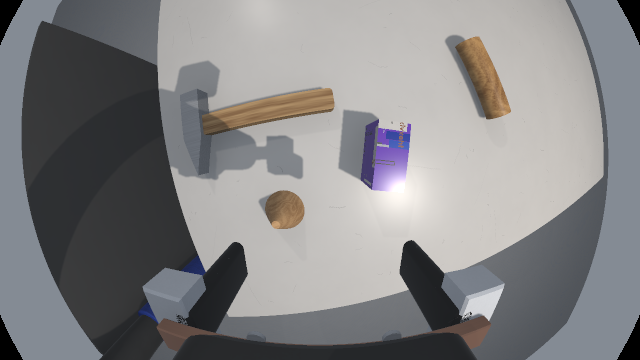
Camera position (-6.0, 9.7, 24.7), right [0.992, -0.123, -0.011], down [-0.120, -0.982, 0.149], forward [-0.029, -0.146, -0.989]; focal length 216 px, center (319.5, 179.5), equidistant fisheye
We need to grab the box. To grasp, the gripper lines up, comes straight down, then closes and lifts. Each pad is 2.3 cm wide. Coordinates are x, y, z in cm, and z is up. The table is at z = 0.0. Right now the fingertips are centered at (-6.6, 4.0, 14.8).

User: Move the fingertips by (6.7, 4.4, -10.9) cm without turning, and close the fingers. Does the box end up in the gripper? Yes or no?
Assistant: Yes

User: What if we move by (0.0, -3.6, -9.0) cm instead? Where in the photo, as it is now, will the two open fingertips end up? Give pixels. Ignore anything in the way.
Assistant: (284, 247) and (369, 246)

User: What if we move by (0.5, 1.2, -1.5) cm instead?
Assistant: (257, 228) and (399, 226)

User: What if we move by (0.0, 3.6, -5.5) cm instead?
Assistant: (261, 179) and (373, 178)
